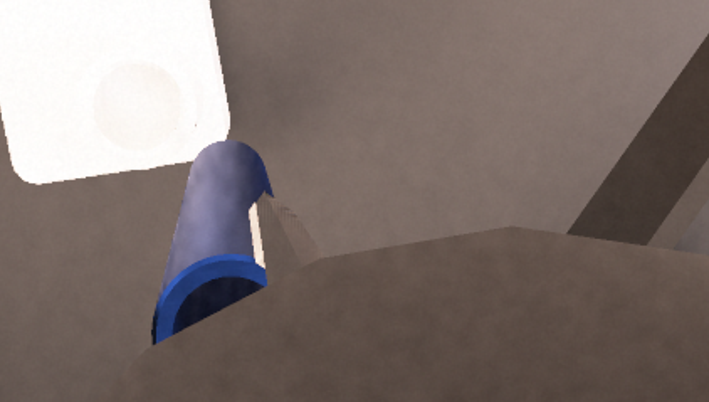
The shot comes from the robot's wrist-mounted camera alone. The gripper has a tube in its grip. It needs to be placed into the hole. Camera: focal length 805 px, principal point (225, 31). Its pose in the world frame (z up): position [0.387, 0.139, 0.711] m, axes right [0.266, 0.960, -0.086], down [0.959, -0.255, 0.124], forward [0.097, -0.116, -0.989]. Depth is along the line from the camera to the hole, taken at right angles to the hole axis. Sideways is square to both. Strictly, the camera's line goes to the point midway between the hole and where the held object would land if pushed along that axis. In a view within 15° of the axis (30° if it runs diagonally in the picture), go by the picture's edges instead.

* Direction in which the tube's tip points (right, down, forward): [0.00, 0.00, 1.00]
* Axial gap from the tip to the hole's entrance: 8.9 mm
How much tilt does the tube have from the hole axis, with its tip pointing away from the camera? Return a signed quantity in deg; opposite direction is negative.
9
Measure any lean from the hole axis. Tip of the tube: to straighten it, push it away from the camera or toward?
Toward
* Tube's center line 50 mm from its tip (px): (228, 213)
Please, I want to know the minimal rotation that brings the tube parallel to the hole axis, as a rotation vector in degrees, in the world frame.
[7, 6, 0]
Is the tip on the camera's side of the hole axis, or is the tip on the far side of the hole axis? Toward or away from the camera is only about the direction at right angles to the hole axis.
Far side
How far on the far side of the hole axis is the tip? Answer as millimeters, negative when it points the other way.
2.9
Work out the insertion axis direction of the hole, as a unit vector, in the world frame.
[0.00, 0.00, -1.00]
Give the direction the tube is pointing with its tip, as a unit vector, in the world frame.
[0.10, -0.12, -0.99]
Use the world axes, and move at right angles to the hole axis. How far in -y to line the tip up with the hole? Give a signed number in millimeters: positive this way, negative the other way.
25.2
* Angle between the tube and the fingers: 0°
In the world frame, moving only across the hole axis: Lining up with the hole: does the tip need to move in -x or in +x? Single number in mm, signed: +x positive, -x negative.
-27.9
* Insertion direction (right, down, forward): [0.09, -0.12, 0.99]
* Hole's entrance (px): (135, 109)
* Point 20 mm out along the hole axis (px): (122, 123)
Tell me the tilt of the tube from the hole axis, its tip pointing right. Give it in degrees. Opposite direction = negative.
-1
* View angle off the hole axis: 17°
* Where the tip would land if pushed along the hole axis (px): (230, 170)
